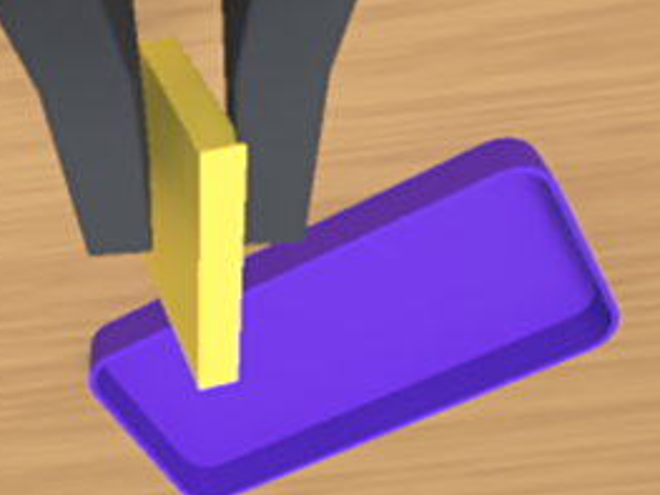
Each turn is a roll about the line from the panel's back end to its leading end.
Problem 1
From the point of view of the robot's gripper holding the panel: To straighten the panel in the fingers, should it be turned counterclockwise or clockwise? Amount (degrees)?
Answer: clockwise, 15.4 deg
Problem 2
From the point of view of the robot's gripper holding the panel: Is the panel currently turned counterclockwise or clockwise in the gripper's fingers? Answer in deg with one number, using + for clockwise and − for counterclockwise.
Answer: -15.4
